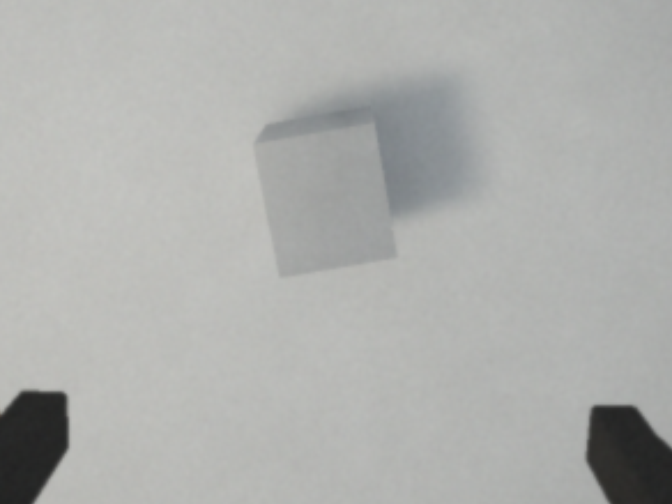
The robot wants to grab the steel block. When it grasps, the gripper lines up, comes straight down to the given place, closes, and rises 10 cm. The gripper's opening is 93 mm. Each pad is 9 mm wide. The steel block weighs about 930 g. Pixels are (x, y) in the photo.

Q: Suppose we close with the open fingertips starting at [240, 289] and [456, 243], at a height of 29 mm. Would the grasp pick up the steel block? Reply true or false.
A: false
